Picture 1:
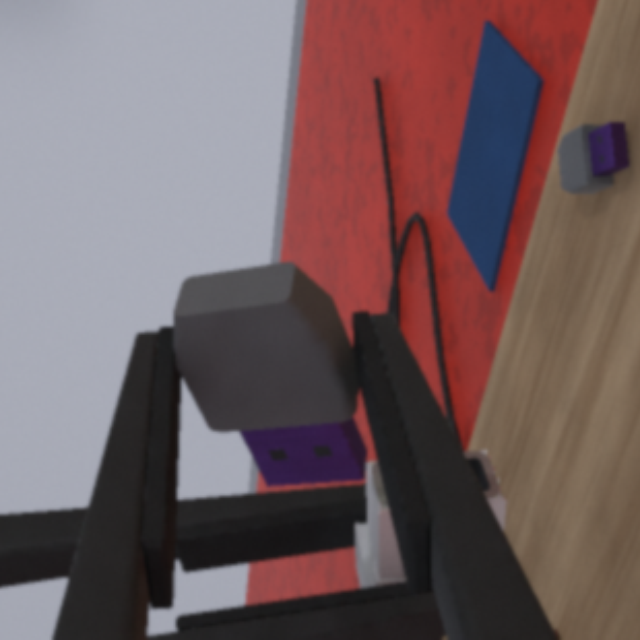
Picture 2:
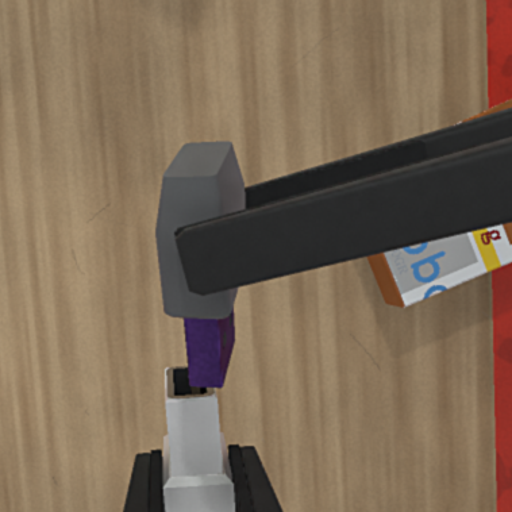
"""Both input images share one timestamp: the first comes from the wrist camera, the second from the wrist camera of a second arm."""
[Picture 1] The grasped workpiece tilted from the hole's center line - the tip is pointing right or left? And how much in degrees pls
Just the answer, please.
14.9 degrees right
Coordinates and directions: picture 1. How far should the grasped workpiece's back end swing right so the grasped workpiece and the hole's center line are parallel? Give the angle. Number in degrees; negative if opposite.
14.9
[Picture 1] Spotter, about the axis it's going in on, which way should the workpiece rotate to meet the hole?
Counterclockwise
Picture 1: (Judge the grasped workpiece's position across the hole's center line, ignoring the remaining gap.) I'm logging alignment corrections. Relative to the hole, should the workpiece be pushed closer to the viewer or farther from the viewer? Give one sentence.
It should be pushed farther from the viewer.
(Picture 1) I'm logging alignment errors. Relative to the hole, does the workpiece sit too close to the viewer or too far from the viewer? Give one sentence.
It sits too close to the viewer.
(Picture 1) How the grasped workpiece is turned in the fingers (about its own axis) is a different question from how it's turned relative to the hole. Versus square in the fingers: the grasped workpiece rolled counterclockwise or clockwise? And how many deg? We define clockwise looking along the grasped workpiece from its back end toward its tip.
12.6 degrees clockwise
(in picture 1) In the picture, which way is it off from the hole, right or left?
left
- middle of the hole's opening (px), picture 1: (434, 478)
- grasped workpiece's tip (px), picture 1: (317, 469)
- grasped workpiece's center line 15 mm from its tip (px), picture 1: (276, 381)
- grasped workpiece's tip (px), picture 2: (213, 362)
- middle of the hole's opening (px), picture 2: (189, 380)
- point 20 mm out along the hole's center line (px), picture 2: (179, 260)
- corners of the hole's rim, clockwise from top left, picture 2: (172, 369), (203, 366), (207, 394), (173, 396)
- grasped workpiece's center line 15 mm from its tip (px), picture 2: (206, 266)
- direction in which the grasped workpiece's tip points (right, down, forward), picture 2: [0.12, 0.85, 0.50]
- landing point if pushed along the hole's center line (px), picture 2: (217, 415)
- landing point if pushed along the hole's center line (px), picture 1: (319, 513)
